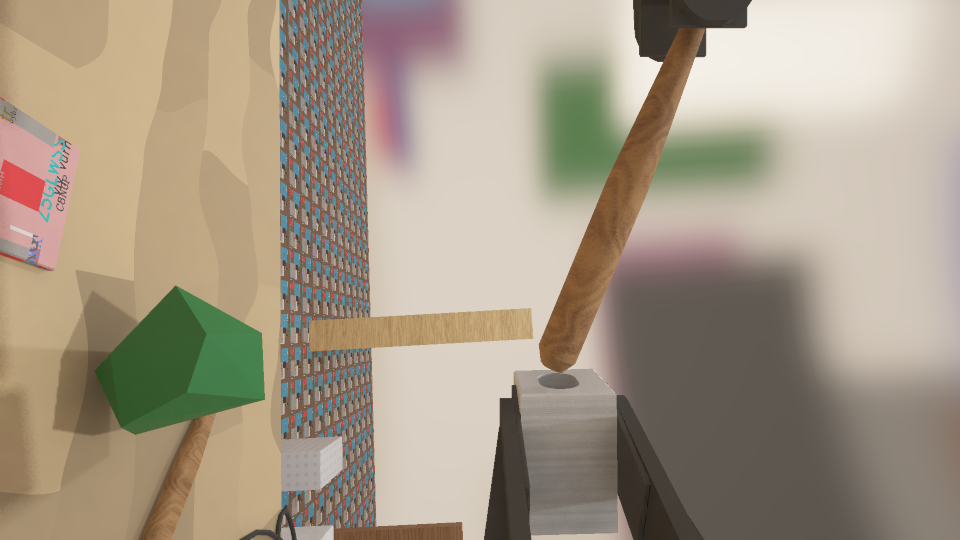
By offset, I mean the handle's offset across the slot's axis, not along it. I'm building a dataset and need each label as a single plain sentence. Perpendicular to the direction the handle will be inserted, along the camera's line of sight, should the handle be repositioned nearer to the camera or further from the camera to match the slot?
It should be repositioned nearer to the camera.

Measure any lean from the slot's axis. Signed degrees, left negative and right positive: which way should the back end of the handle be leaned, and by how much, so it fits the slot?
-23°

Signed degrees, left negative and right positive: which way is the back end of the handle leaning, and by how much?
+23°

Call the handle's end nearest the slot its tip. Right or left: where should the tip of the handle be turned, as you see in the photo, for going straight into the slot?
right

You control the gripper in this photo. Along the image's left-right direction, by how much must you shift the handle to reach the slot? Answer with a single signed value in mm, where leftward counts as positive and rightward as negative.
-1.8 mm

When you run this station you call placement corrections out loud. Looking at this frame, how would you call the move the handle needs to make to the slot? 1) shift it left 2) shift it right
2
